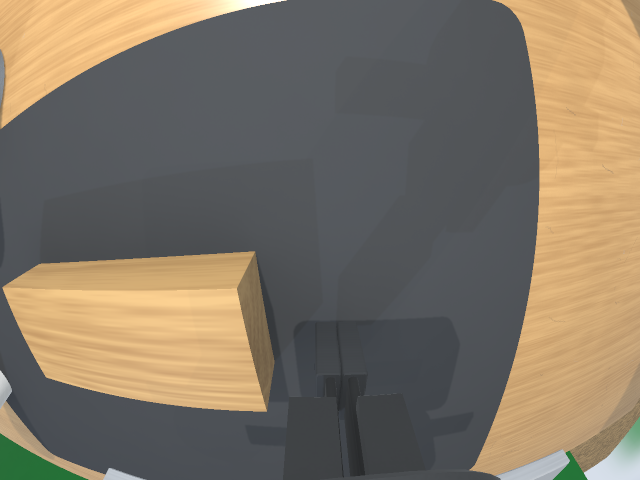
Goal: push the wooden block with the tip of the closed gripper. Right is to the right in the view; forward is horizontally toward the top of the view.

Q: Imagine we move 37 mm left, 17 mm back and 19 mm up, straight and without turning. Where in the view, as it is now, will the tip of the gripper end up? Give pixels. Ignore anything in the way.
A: (248, 401)

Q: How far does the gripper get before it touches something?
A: About 26 mm

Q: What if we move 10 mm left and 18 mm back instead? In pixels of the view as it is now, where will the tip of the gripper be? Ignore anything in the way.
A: (312, 374)

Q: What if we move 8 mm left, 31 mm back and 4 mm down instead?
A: (317, 386)
